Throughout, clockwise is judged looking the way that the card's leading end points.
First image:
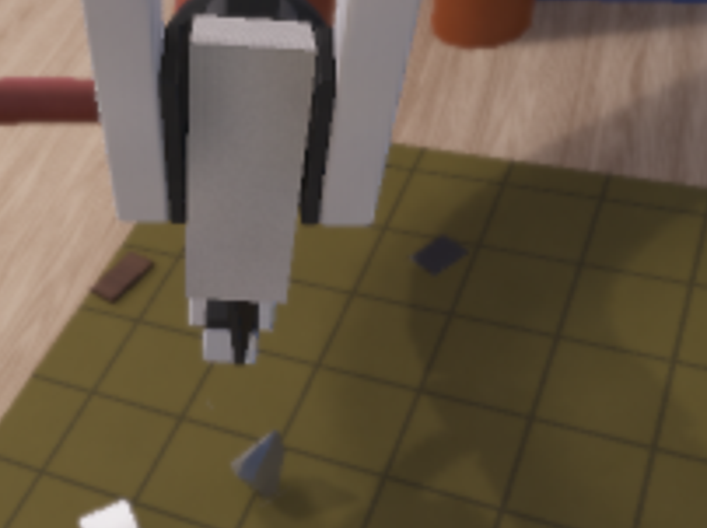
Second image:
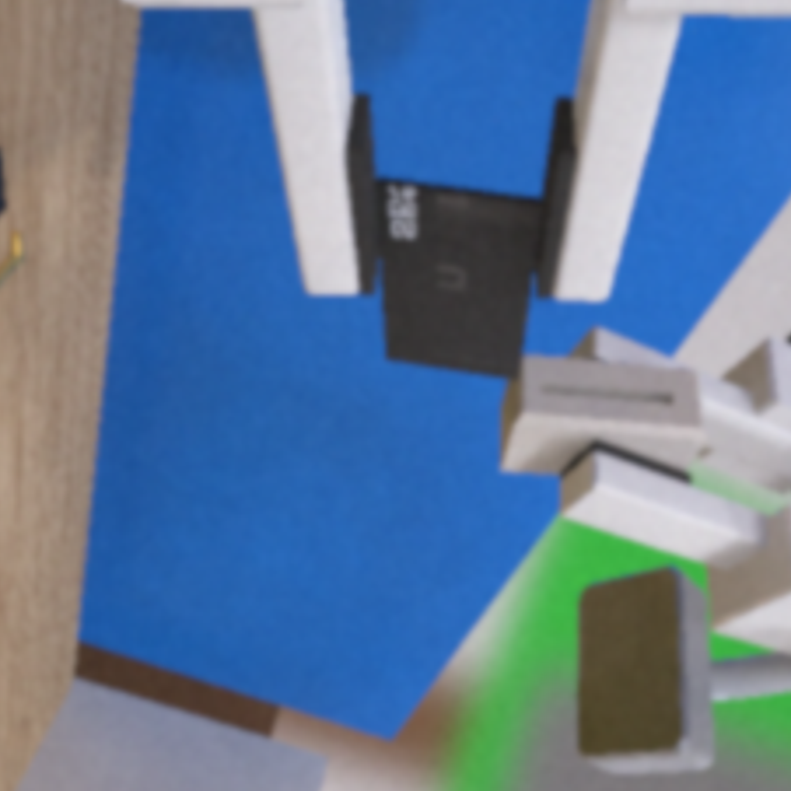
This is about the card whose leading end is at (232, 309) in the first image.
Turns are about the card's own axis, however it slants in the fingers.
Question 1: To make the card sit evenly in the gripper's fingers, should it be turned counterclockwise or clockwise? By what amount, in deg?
Counterclockwise, 10.3°
